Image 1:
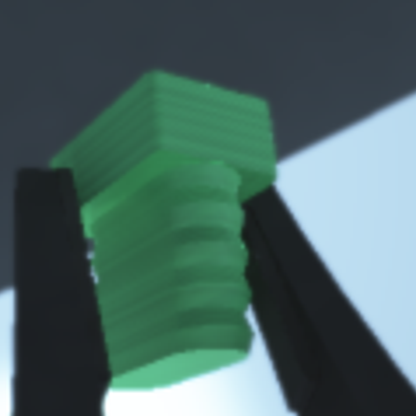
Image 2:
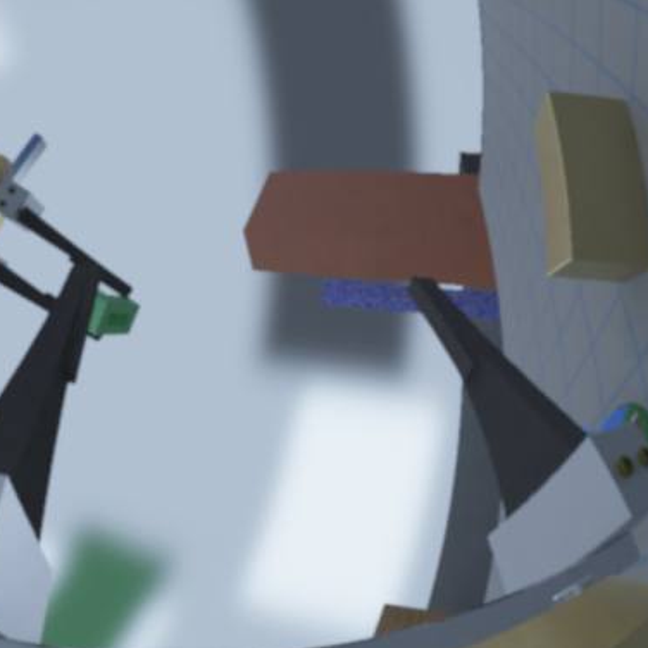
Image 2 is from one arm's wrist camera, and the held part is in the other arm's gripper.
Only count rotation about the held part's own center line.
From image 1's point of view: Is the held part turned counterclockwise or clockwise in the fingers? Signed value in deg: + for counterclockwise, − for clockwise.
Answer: -19
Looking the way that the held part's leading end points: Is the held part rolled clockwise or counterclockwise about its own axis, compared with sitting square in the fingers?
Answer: clockwise
